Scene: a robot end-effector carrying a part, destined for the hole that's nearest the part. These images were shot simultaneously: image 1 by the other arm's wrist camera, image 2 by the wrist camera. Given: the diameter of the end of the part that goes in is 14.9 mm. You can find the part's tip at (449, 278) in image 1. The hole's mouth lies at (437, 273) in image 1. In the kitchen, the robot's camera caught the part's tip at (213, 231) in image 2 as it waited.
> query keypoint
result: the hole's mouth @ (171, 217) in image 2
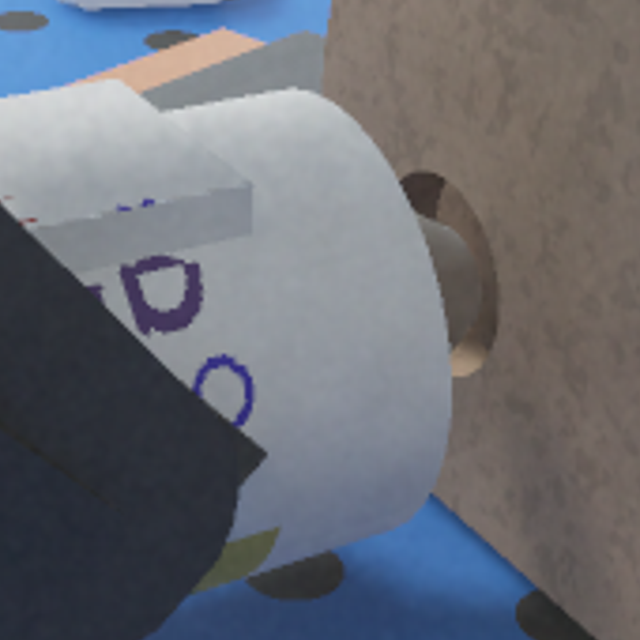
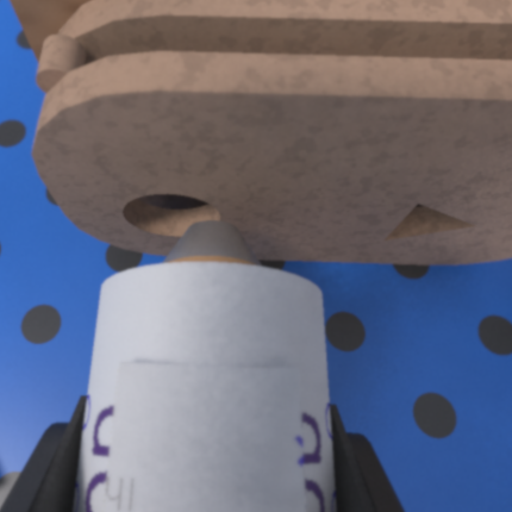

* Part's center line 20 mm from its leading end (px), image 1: (196, 342)
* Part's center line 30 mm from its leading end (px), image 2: (206, 452)
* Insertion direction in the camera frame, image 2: [0.03, -0.92, 0.39]
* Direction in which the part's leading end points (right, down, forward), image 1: [0.85, -0.16, 0.51]
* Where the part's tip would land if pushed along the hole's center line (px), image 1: (493, 267)
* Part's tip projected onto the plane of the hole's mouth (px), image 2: (213, 208)
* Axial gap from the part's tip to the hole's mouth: 3.8 mm
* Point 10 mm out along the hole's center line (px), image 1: (322, 302)
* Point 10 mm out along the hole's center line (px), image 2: (167, 276)
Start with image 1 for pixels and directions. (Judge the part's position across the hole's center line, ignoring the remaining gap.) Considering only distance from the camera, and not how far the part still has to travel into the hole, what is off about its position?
It is too close to the camera
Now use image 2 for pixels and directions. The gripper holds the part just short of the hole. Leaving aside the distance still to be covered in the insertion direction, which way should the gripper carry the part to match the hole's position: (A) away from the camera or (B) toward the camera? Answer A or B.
A
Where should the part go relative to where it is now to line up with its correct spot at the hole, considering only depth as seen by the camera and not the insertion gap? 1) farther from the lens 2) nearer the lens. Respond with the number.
1
